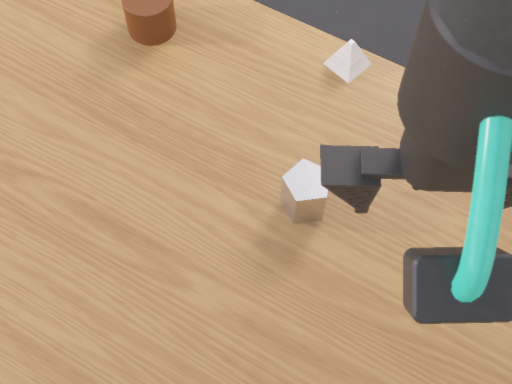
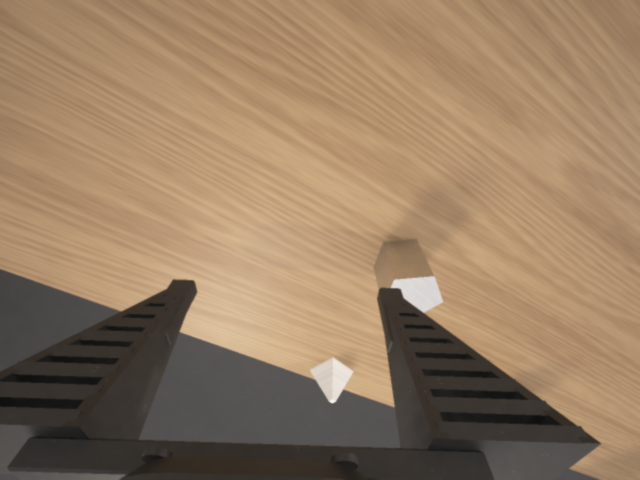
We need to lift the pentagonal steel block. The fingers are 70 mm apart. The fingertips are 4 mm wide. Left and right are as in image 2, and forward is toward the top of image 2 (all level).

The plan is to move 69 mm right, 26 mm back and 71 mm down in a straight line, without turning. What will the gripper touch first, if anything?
Nothing
